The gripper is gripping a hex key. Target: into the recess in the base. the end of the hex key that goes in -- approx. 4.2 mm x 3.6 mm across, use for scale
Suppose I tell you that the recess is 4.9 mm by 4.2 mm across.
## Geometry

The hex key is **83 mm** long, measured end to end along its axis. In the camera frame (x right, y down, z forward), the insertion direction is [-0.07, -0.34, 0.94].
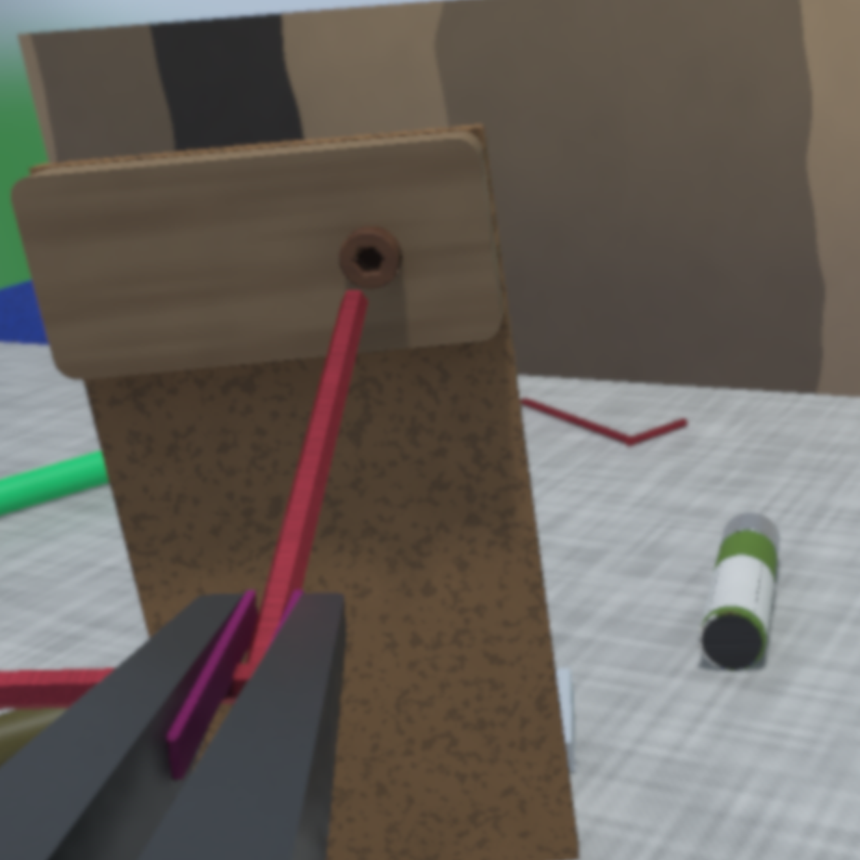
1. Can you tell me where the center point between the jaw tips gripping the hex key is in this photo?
[277, 608]
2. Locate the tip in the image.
[355, 299]
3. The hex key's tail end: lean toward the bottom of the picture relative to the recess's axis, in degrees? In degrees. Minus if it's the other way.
16.1
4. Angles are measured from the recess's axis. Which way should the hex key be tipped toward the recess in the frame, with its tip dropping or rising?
dropping
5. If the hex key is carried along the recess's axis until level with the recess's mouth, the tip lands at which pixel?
[372, 275]
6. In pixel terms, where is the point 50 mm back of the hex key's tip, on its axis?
[305, 500]
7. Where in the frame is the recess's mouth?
[368, 260]
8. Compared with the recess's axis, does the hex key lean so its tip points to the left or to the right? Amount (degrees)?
Left, 0.8°
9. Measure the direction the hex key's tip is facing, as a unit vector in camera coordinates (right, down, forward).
[-0.08, -0.59, 0.81]
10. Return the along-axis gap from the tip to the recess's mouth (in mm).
17.4 mm
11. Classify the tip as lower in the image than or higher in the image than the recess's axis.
Lower
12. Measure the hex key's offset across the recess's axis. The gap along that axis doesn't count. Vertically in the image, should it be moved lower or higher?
Higher
